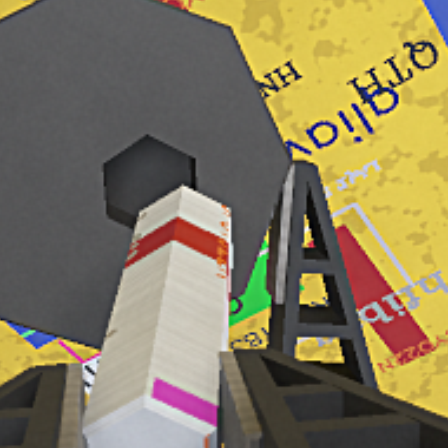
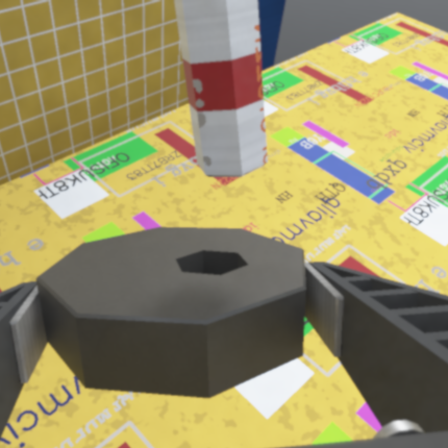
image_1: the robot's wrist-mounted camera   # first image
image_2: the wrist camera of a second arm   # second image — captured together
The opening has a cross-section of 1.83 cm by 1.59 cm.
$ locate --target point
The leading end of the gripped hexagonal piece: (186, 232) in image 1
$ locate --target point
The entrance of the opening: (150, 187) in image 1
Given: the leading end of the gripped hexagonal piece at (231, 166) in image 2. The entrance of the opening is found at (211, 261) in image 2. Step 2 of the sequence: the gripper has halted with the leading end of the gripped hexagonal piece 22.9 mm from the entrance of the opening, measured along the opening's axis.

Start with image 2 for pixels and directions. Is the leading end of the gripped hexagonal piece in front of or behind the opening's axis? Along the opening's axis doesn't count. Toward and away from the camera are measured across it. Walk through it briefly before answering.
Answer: Tip at (231, 166), opening at (211, 261)
Gap along the axis ≈ 22.9 mm
Pushed straight in, it lands at (233, 265)
Its miss has a component of 3.7 px toward the viewer
Scale that way ≈ 1.46 px/mm
Offset = 3.7 / 1.46 = 2.5 mm
=> in front
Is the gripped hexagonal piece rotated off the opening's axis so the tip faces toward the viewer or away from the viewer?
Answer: away
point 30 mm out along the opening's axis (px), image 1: (158, 219)
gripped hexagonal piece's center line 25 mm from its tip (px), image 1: (175, 301)
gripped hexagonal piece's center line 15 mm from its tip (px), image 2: (224, 96)
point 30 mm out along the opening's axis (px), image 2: (207, 132)
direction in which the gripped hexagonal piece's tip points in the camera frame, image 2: [0.13, 0.85, 0.51]
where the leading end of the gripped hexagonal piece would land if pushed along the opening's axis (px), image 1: (177, 207)
